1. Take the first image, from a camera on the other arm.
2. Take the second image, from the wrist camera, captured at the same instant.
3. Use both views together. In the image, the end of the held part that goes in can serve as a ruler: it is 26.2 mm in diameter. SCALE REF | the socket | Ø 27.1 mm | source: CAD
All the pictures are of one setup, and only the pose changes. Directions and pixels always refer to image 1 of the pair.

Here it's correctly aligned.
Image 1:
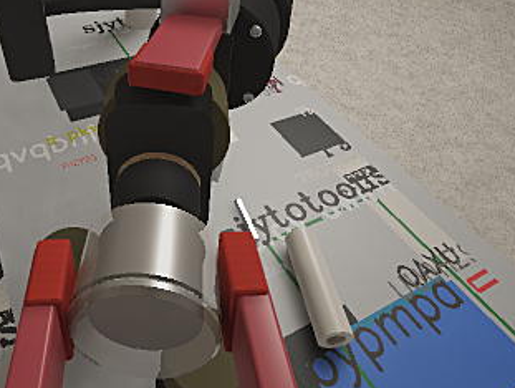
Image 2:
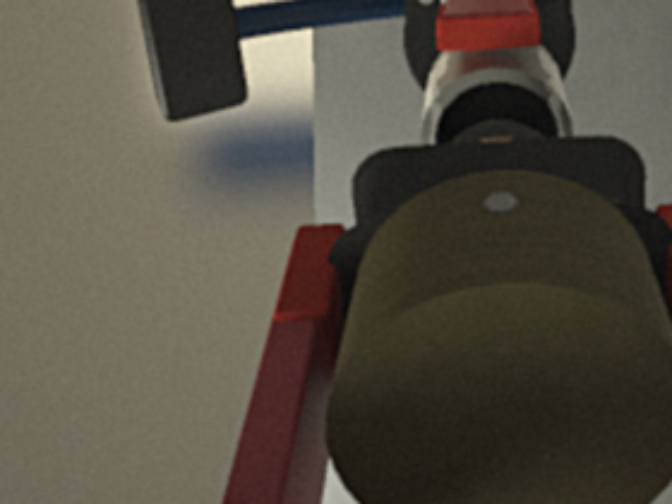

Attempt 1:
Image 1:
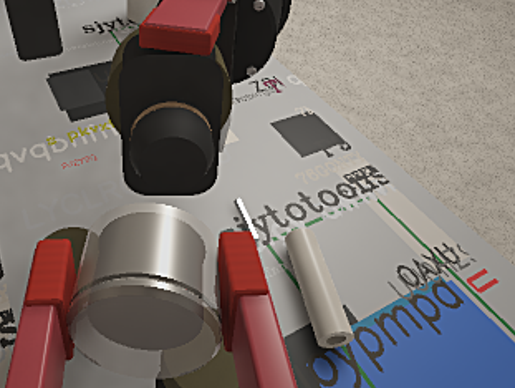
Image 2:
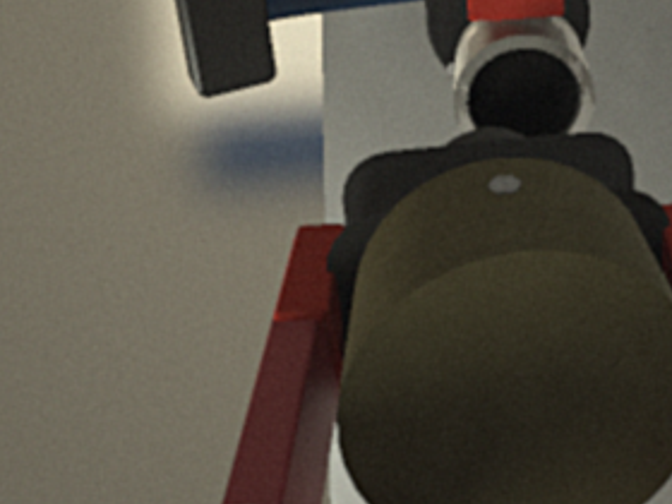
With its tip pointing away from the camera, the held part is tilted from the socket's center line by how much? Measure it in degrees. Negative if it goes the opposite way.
-5.0
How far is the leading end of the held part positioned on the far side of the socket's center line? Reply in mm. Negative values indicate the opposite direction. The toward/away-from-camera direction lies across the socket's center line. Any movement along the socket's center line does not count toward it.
-10.5
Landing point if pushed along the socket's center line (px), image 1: [168, 224]
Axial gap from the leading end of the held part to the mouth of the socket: 22.2 mm

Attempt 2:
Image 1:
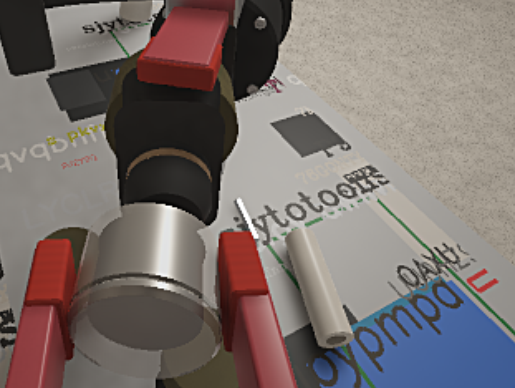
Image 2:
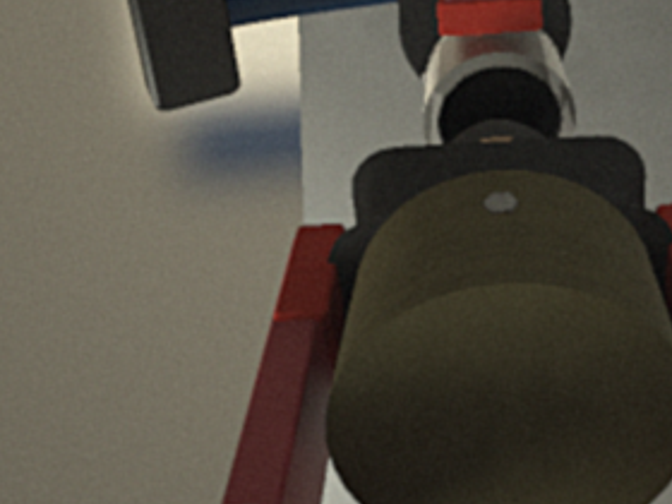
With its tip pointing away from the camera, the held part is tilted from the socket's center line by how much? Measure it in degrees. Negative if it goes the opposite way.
1.4
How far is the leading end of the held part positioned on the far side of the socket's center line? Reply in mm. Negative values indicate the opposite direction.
-1.3
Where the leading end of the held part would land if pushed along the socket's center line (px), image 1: [164, 248]
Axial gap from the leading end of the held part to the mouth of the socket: 10.1 mm

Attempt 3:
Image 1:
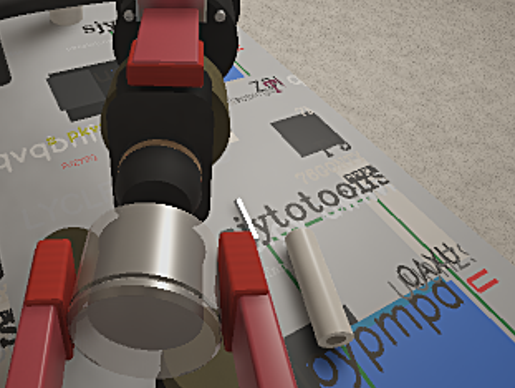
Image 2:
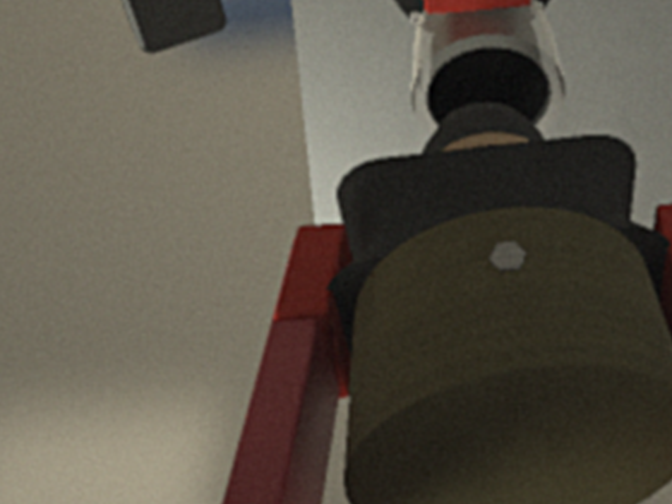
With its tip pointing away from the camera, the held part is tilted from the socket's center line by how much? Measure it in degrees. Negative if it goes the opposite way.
-2.5
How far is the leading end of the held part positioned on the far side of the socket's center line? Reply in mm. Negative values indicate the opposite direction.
-2.3
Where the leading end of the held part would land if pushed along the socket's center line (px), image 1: [152, 244]
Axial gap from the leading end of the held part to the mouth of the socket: 12.9 mm

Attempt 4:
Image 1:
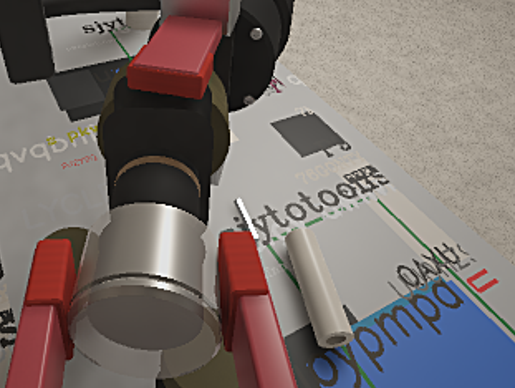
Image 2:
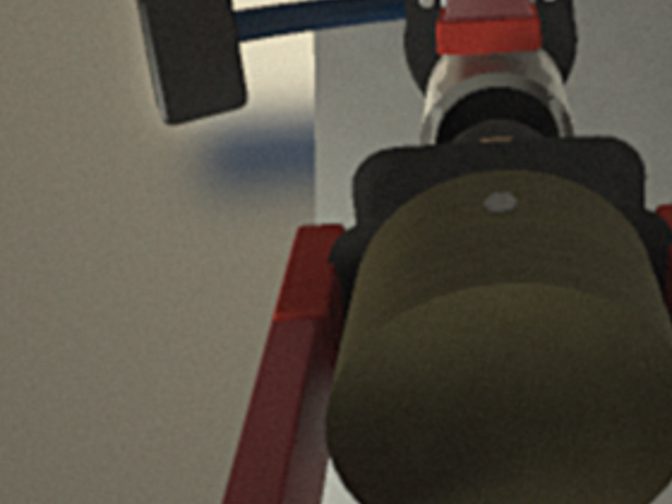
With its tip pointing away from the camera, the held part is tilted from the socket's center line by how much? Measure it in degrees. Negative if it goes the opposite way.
-0.2
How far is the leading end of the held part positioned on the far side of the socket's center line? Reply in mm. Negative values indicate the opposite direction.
0.0
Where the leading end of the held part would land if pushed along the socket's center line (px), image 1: [150, 250]
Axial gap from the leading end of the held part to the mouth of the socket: 7.8 mm

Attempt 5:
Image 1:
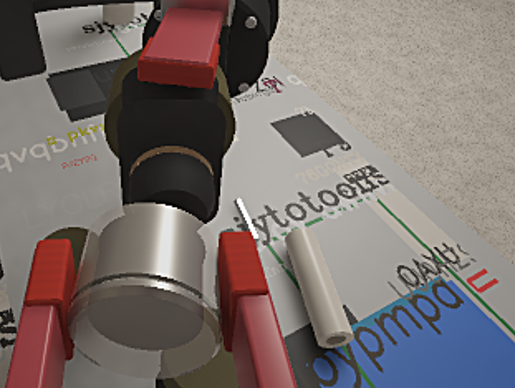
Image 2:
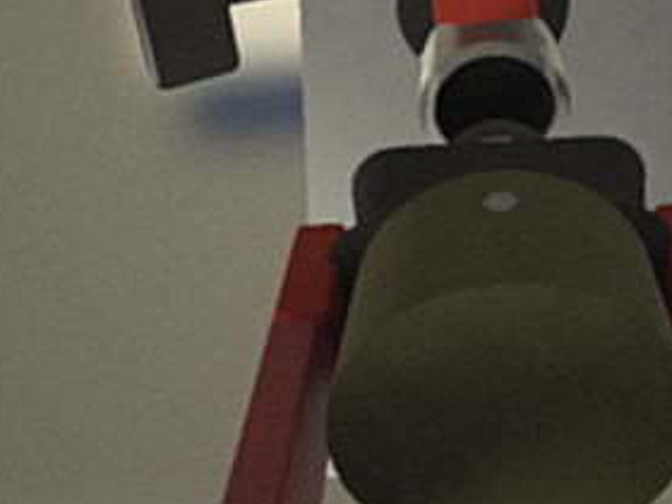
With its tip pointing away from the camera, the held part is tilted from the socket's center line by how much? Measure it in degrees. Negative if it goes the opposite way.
0.9
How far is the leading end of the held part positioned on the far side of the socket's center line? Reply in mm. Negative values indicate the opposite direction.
-0.4
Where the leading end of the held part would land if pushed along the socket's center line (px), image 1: [170, 251]
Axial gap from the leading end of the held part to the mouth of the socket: 12.6 mm
